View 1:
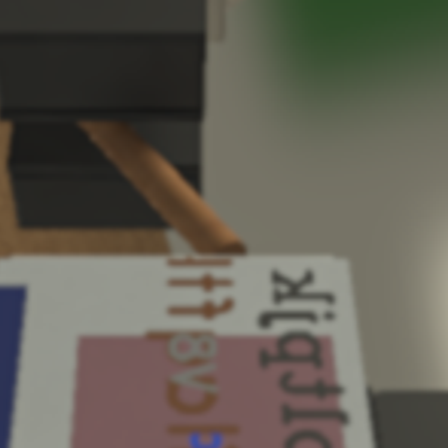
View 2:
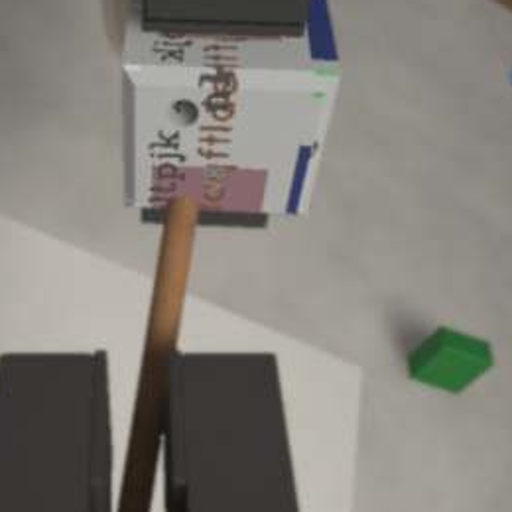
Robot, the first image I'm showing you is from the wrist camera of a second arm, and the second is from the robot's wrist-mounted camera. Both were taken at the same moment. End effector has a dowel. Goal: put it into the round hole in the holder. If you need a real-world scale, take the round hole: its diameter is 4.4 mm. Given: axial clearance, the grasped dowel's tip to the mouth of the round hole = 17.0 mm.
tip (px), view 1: (229, 258)
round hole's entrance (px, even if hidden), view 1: (248, 405)
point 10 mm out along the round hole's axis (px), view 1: (243, 317)
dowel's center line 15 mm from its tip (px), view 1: (155, 179)
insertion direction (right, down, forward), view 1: [0.00, 0.78, -0.62]
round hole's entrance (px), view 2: (183, 113)
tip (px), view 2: (183, 203)
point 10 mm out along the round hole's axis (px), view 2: (181, 159)
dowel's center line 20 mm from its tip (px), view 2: (157, 360)
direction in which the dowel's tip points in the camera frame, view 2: [0.16, -0.98, 0.14]
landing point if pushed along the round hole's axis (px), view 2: (186, 120)
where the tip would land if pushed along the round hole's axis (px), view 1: (235, 401)
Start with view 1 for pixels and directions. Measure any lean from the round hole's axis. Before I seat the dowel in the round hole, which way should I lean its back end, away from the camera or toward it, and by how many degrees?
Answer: Toward the camera, by 4.4 degrees.
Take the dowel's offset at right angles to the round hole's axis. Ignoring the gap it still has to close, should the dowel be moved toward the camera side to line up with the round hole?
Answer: No
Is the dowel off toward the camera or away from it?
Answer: toward
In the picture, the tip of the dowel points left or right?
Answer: right
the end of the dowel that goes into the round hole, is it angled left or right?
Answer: right
